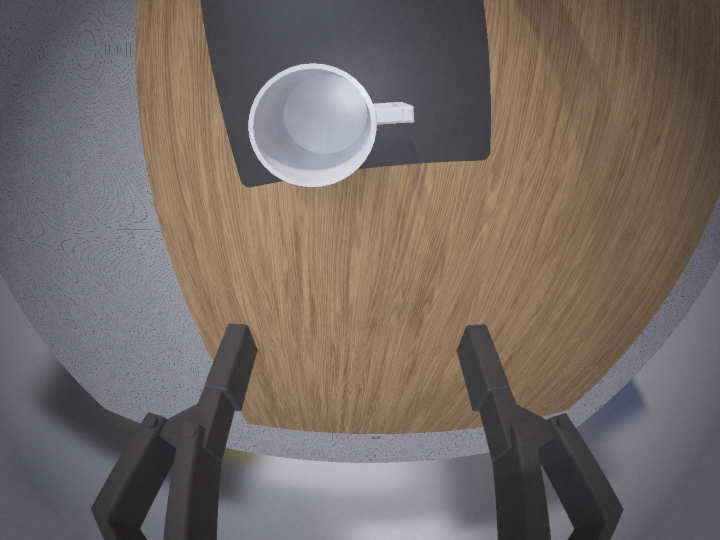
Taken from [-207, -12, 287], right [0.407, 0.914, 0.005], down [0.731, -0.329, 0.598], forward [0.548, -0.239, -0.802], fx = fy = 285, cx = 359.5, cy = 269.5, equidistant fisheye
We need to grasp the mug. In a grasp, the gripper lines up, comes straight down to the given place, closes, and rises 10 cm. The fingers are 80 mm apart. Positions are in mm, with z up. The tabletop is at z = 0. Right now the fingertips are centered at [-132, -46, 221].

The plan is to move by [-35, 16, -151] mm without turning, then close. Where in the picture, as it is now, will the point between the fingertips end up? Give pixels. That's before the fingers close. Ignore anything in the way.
[357, 144]

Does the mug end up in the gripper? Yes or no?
Yes

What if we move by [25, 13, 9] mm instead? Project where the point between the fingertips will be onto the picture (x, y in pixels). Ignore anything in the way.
[414, 385]

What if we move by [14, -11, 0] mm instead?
[346, 367]

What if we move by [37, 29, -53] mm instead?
[429, 290]

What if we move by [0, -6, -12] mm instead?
[343, 323]
